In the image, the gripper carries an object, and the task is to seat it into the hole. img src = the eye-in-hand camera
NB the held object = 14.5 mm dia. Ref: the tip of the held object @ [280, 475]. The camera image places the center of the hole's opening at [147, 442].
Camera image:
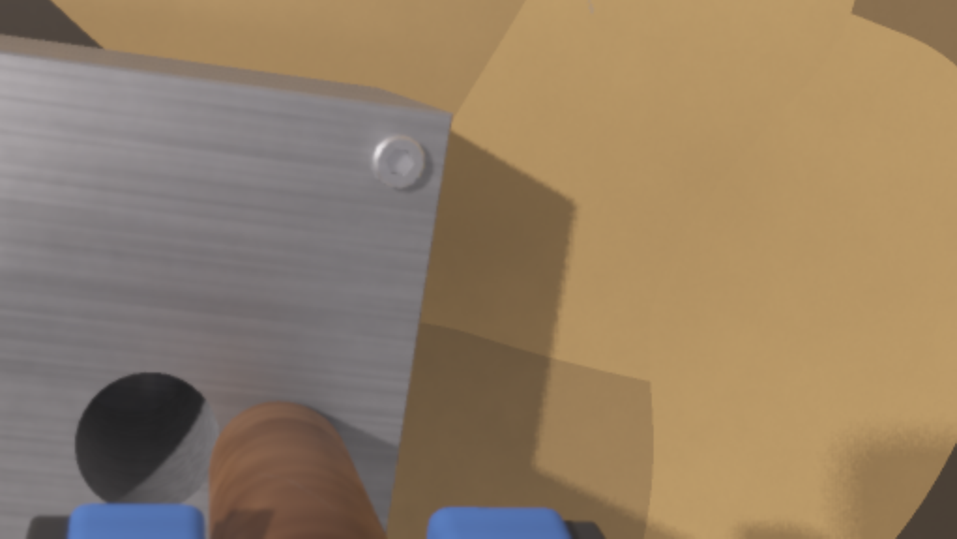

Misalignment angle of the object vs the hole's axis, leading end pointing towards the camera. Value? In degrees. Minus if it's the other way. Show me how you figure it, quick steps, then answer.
Leading end at [280, 475]
10 mm back along its center line: [288, 512]
If it were straight, that would be at [303, 530]
The difference has a component of 20.6 px closer to the camera
At about 10.48 px/mm, that's 20.6 / 10.48 = 2.0 mm
Its back end leans asin(2.0 / 10) = 12° that way, so its leading end points farther from the camera
So: -12
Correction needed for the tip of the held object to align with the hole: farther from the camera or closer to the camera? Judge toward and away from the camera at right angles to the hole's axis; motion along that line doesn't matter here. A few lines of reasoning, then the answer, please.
Leading end at [280, 475], hole at [147, 442]
Gap along the axis ≈ 1.7 mm
Pushed straight in, it lands at [276, 466]
Its miss has a component of 62.0 px farther from the camera
Scale that way ≈ 9.39 px/mm
Offset = 62.0 / 9.39 = 6.6 mm
So: Closer
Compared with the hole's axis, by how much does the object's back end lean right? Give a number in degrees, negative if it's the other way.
-5
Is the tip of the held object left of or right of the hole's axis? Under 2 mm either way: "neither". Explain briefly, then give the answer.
Leading end at [280, 475], hole at [147, 442]
Gap along the axis ≈ 1.7 mm
Pushed straight in, it lands at [276, 466]
Its miss has a component of 118.1 px right
Scale that way ≈ 9.76 px/mm
Offset = 118.1 / 9.76 = 12.1 mm
So: Right
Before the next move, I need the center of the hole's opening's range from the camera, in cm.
10.6 cm
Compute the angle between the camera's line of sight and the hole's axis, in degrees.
26°
